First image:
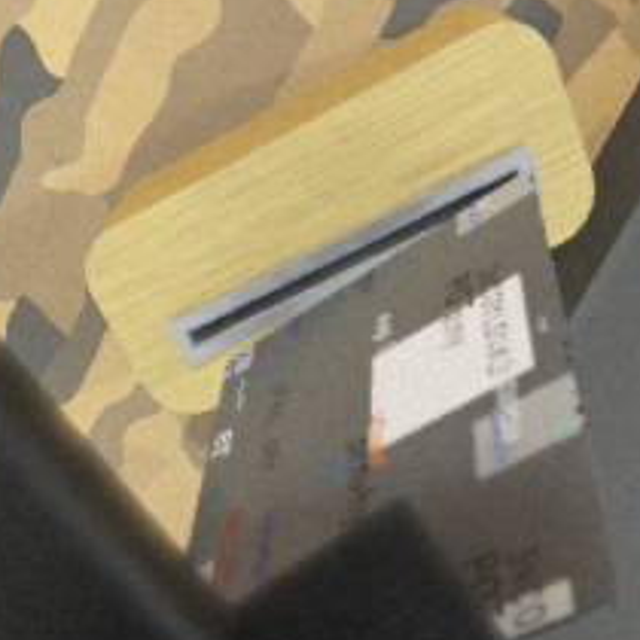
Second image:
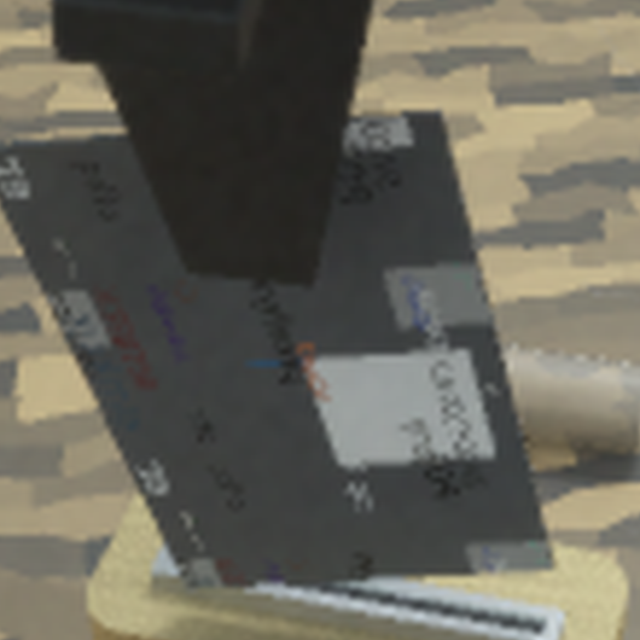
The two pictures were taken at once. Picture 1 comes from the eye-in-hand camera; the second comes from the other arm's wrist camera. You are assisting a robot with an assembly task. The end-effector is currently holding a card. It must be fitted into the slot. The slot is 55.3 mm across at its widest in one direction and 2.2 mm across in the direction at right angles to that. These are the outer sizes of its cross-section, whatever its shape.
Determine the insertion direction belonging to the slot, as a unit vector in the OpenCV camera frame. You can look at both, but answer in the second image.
[-0.06, 0.69, 0.73]
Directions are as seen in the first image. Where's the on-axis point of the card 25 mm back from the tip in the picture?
(365, 361)
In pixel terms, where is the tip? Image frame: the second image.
(370, 578)
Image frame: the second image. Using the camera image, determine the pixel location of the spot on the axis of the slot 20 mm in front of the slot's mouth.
(353, 493)
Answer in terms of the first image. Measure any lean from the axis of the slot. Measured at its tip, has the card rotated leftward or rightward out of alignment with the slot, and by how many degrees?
Rightward, 3.7°
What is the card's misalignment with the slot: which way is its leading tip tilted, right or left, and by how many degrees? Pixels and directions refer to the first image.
Right, 3.7 degrees
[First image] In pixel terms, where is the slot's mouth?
(349, 262)
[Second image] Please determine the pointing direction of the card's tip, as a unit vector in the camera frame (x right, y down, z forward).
[0.12, 0.59, 0.80]
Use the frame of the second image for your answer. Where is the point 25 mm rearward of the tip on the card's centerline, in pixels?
(330, 469)
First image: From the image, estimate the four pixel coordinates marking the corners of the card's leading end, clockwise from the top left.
(234, 354), (521, 173), (524, 178), (238, 358)
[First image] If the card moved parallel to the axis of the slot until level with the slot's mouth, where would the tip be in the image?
(367, 264)
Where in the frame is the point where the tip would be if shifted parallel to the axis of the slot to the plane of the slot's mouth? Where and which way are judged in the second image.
(371, 601)
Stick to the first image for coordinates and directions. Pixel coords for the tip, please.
(369, 272)
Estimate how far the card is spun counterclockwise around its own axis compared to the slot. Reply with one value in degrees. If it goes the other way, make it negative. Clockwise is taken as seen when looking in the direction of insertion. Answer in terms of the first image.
9.7
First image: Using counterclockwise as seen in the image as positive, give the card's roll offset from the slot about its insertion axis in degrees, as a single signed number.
9.7
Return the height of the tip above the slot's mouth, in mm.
5 mm
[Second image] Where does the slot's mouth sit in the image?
(358, 591)
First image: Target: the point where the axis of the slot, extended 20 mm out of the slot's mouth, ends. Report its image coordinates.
(354, 300)
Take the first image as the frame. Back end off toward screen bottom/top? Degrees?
Toward screen bottom, 12.0°
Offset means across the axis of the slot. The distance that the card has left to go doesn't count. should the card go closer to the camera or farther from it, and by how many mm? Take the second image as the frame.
farther from the camera, 2 mm
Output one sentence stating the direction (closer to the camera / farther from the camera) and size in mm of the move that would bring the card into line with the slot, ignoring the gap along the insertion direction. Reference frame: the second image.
Move it 2 mm farther from the camera.
